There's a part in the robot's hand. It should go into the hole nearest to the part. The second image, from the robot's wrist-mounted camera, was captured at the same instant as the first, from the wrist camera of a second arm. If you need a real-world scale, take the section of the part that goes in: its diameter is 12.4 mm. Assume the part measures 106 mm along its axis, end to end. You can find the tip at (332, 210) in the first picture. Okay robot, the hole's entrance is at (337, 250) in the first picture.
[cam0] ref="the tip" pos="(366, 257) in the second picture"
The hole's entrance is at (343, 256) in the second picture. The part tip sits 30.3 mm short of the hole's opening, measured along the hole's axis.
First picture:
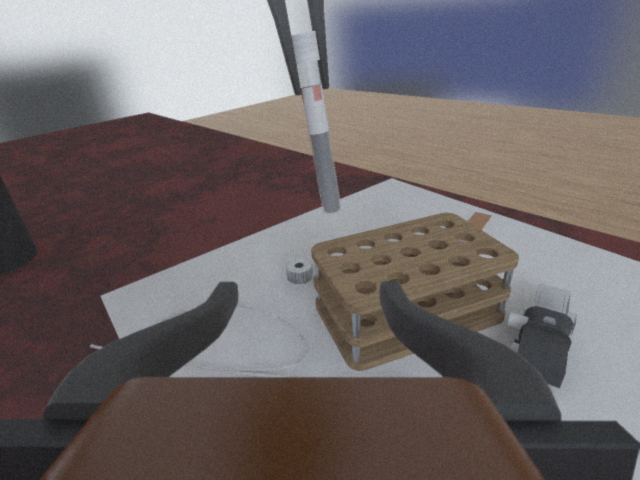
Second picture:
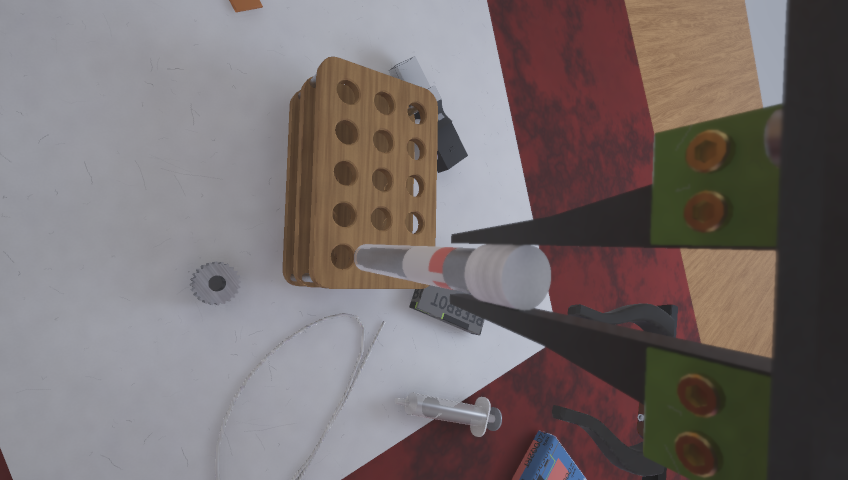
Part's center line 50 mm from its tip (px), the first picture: (319, 135)
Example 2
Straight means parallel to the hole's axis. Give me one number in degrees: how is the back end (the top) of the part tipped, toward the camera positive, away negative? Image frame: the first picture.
-4°
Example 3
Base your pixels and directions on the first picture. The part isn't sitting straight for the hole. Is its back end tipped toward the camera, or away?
Away
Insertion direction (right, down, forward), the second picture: [-0.58, 0.04, 0.81]
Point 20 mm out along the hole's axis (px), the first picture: (336, 225)
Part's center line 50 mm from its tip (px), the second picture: (415, 263)
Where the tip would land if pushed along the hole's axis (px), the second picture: (339, 259)
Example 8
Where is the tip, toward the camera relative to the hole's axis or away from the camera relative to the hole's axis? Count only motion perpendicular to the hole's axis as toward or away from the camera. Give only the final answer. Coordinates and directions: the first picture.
Away
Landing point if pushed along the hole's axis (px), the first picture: (334, 249)
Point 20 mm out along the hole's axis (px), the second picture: (360, 255)
